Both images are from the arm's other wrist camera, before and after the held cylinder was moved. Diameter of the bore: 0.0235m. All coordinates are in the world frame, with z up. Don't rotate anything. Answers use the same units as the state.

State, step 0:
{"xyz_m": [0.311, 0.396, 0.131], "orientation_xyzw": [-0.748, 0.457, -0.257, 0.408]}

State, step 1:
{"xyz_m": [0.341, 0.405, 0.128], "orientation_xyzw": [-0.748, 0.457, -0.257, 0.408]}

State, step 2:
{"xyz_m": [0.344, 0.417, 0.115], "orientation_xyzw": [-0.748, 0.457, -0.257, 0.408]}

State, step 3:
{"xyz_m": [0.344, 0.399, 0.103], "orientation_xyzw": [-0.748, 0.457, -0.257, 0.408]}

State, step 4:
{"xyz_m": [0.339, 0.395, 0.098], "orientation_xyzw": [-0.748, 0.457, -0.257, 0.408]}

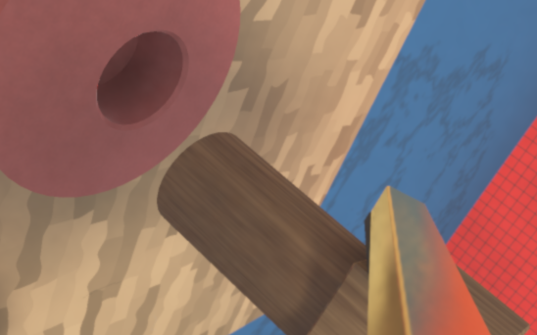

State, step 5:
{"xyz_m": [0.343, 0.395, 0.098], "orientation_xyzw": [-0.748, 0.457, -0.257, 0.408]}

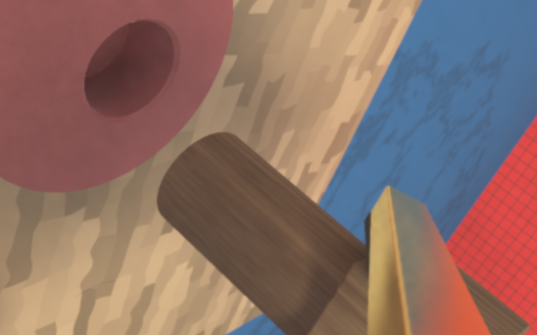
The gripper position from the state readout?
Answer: [0.343, 0.395, 0.098]

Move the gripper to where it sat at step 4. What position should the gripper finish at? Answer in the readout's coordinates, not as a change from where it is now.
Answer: [0.339, 0.395, 0.098]

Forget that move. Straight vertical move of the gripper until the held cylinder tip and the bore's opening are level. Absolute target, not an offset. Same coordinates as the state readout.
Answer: [0.343, 0.395, 0.070]
